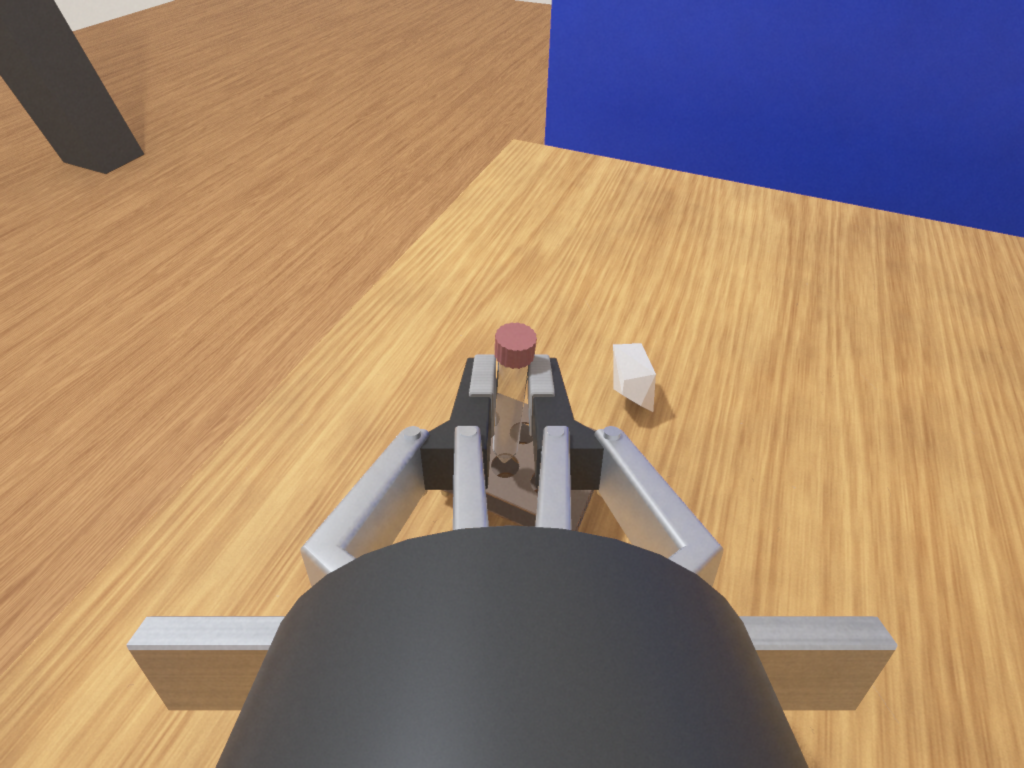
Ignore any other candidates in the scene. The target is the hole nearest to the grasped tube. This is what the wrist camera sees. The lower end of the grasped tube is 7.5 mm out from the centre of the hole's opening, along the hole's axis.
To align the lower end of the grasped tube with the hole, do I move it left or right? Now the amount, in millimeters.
0 mm
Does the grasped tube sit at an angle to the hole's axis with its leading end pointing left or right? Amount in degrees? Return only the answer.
4 deg left
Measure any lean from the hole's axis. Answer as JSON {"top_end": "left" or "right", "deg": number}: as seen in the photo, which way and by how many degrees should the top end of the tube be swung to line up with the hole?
{"top_end": "left", "deg": 4}
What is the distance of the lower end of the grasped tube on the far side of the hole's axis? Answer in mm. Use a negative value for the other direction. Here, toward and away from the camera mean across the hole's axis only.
-2
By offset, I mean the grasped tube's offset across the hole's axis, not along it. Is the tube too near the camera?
Yes
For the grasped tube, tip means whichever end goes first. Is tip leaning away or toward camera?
toward
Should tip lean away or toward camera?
away
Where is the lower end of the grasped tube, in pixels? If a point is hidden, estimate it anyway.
x=504, y=460
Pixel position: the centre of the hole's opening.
x=505, y=465
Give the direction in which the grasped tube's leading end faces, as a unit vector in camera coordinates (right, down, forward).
[-0.07, 0.67, 0.74]
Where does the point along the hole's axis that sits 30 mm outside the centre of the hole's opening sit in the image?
x=504, y=428
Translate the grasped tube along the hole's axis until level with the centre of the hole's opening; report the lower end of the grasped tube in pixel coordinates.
x=504, y=468
